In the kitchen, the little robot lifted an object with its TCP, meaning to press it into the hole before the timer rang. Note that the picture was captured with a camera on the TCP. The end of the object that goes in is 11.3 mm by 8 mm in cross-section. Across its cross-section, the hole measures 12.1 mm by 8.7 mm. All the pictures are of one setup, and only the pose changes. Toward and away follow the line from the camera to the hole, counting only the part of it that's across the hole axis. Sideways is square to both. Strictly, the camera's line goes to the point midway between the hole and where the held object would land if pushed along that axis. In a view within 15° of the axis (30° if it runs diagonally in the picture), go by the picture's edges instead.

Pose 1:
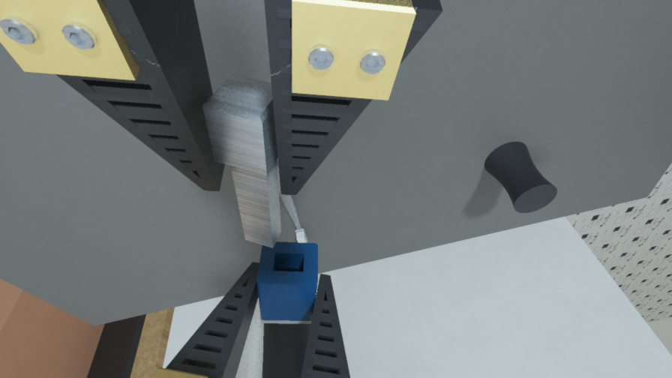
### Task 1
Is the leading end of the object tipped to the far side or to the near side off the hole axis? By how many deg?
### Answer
far side, 5 degrees

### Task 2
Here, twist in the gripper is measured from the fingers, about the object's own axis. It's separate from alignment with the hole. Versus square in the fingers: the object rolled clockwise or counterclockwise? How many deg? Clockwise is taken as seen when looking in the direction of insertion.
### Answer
clockwise, 18 degrees

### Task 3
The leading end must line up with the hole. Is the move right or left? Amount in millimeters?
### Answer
right, 9.7 mm

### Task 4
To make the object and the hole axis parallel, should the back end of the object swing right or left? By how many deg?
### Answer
right, 2 degrees

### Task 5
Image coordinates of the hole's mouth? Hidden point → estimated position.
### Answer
(289, 262)

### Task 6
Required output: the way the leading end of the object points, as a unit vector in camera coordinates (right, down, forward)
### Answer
[-0.09, 0.66, 0.75]

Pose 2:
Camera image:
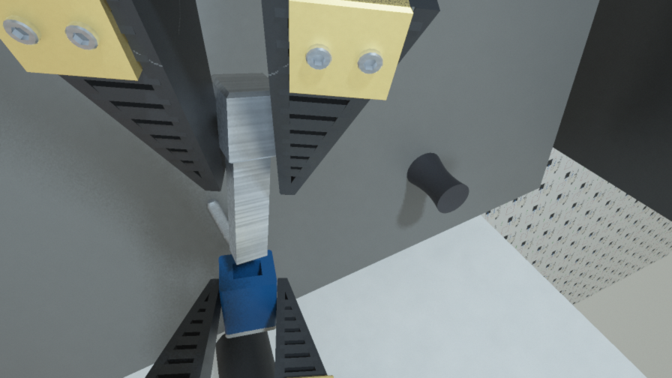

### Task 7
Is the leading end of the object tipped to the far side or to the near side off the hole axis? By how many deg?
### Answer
near side, 1 degree

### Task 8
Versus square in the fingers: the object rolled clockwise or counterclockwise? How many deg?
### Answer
counterclockwise, 28 degrees

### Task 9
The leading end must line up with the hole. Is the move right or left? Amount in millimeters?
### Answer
left, 0.8 mm

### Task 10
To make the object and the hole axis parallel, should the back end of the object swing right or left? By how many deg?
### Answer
left, 2 degrees

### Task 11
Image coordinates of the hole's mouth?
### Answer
(247, 269)

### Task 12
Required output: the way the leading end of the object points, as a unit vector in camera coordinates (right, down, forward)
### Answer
[-0.14, 0.82, 0.56]

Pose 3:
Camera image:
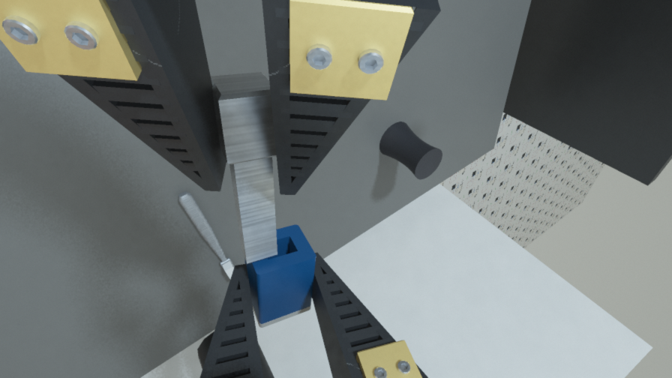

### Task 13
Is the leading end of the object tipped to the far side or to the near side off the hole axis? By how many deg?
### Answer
near side, 1 degree

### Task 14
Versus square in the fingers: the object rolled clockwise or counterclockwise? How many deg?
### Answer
counterclockwise, 24 degrees

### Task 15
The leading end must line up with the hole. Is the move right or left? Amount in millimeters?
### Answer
right, 7.4 mm

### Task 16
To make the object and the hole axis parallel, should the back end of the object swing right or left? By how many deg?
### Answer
right, 2 degrees

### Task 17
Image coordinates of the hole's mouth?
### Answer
(279, 247)

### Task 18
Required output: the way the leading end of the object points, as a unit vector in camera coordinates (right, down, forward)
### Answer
[-0.06, 0.81, 0.59]

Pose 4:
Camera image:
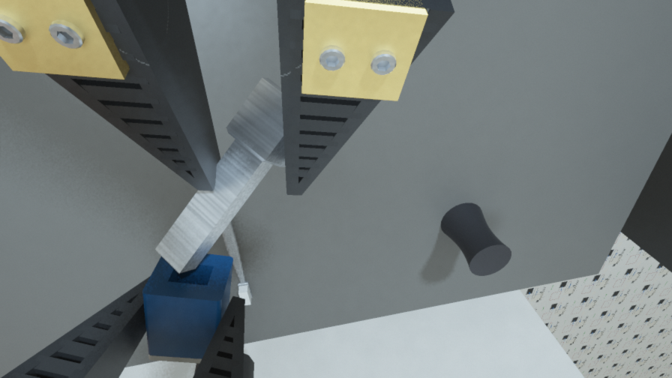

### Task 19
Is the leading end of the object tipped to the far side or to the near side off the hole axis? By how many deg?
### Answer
near side, 10 degrees

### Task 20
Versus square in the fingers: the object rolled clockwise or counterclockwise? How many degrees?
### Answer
clockwise, 22 degrees

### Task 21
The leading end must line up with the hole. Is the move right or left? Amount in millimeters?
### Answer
right, 4.9 mm

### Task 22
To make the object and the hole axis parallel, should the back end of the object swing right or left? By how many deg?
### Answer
left, 32 degrees

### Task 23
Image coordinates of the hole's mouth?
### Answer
(191, 273)

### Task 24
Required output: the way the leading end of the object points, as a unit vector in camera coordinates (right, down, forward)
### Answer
[-0.61, 0.79, 0.09]

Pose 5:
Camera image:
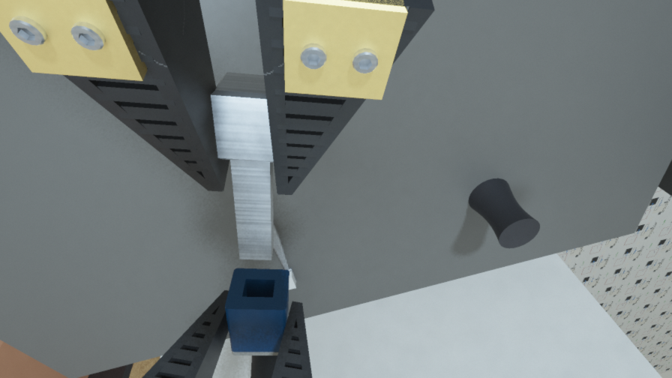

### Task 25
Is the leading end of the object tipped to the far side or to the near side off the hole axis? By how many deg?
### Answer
0 degrees

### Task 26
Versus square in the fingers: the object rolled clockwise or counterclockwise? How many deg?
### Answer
0 degrees

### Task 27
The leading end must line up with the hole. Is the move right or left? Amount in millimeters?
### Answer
0.0 mm

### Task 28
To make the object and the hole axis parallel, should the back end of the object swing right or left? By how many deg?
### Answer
0 degrees

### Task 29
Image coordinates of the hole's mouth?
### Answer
(259, 288)

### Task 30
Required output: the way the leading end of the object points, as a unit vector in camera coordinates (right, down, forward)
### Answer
[-0.10, 0.81, 0.58]

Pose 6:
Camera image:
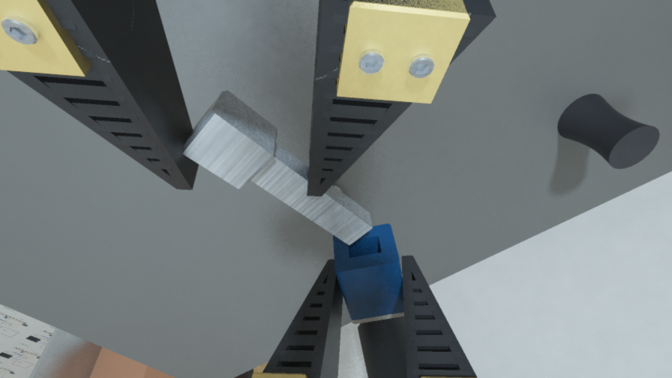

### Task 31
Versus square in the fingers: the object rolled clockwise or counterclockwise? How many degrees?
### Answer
counterclockwise, 1 degree

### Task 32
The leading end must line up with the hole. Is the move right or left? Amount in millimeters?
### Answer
0.0 mm

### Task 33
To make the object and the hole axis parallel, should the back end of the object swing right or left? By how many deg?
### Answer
right, 34 degrees

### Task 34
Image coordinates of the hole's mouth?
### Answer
(364, 246)

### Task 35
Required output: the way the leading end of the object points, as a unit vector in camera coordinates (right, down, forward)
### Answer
[0.72, 0.53, 0.45]

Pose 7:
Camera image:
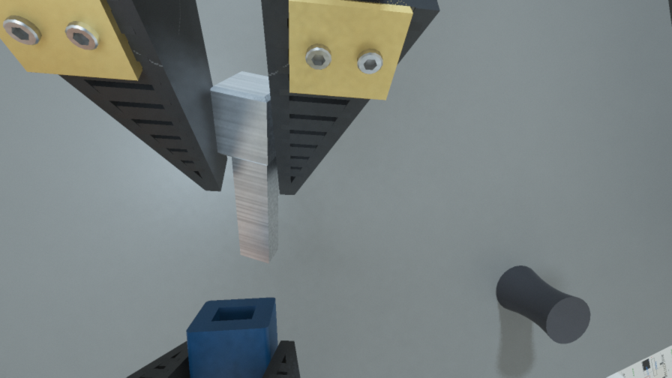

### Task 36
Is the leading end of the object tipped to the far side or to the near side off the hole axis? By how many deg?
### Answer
far side, 29 degrees

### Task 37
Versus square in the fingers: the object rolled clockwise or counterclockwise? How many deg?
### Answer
clockwise, 20 degrees

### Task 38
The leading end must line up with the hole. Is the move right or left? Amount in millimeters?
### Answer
left, 9.4 mm

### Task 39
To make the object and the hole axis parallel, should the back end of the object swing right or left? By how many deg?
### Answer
right, 1 degree

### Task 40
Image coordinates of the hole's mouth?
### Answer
(234, 313)

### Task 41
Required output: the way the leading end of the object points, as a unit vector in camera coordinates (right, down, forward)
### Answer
[-0.10, 0.81, 0.58]
